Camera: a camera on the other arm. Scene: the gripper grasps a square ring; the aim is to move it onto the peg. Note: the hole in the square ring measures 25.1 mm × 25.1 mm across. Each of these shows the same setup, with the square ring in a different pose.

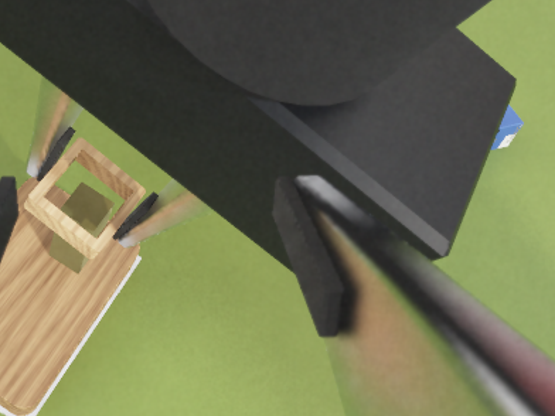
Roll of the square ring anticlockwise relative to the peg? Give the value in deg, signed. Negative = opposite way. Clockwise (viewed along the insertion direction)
-1
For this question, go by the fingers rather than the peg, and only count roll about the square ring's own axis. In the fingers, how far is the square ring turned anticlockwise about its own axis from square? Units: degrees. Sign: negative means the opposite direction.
-1
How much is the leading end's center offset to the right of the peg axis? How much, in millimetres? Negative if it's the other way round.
-2.5
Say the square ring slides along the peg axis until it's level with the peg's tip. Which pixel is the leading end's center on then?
(76, 220)

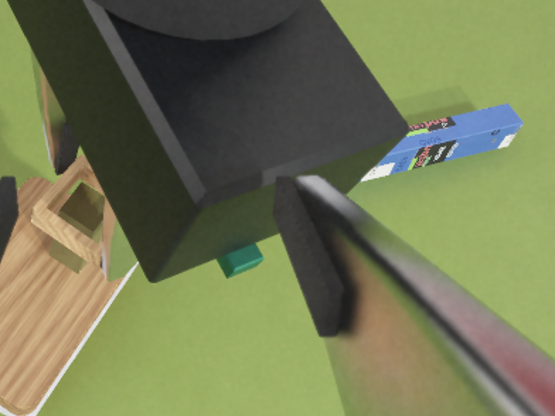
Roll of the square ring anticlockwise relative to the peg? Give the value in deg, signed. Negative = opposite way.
-2
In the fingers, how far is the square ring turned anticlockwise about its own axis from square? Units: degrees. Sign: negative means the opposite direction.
+31
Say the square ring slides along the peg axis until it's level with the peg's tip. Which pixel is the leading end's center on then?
(86, 218)

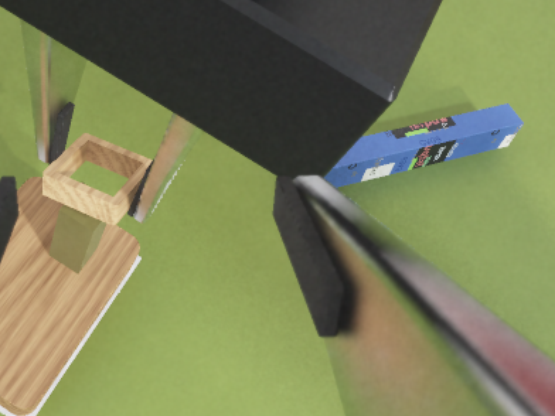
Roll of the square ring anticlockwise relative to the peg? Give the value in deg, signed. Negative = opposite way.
+1
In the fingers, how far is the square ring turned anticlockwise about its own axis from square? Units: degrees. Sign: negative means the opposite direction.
-2
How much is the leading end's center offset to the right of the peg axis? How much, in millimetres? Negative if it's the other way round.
+1.6
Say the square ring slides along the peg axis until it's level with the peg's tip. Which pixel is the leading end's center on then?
(93, 199)

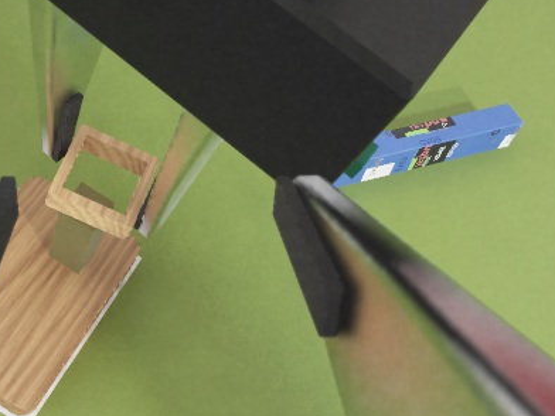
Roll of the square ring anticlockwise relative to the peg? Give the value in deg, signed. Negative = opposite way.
+12
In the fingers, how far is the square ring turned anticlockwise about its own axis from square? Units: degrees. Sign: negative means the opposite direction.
+20
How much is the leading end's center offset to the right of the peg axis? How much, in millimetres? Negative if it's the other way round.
+2.3
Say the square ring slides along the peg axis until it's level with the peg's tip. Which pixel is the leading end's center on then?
(91, 212)

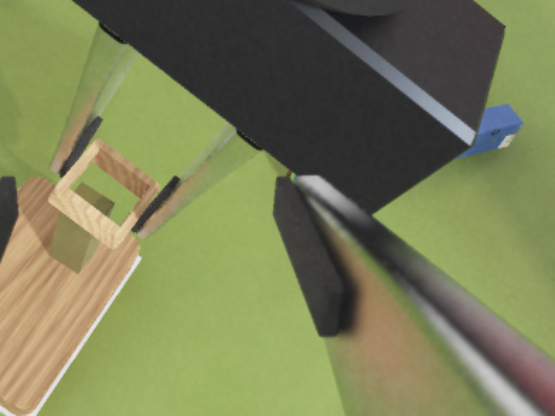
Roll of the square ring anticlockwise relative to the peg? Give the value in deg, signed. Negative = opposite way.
0
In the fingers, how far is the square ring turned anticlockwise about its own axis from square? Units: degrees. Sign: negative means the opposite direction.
0
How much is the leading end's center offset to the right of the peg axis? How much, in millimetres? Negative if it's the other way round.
+4.2
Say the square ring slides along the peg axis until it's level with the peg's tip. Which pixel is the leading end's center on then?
(99, 204)

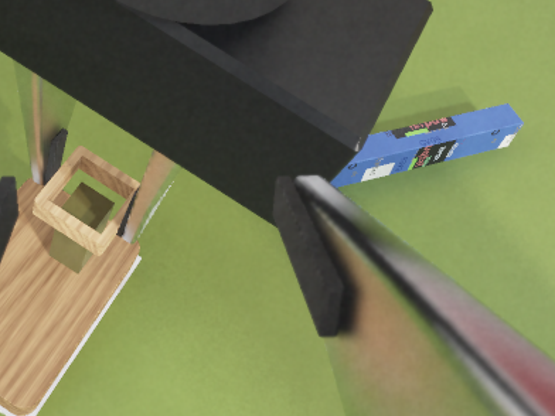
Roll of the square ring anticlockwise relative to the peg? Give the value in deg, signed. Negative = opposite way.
0
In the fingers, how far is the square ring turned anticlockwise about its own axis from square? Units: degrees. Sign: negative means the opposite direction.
0
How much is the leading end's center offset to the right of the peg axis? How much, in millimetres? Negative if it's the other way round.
0.0
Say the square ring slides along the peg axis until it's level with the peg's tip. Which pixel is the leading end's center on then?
(87, 206)

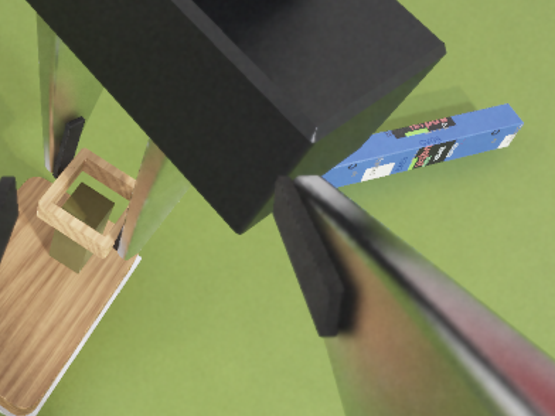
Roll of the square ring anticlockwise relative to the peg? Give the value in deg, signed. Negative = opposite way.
0
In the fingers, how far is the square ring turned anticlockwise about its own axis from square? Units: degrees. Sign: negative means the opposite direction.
+19
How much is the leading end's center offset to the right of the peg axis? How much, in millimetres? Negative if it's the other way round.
+1.8
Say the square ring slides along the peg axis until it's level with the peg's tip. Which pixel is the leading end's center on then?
(91, 209)
